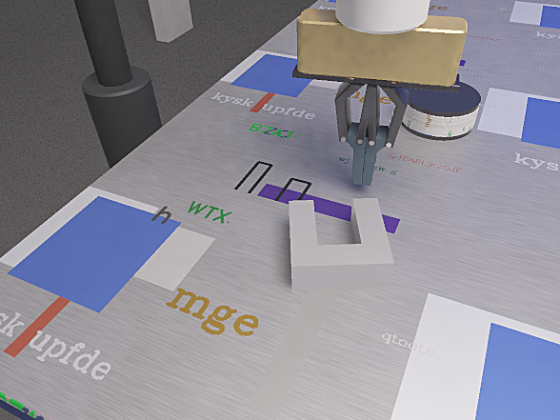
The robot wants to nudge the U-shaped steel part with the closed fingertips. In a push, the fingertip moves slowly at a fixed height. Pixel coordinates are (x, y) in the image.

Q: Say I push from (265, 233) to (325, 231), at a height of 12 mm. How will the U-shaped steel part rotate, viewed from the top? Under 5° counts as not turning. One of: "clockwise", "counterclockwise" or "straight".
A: clockwise
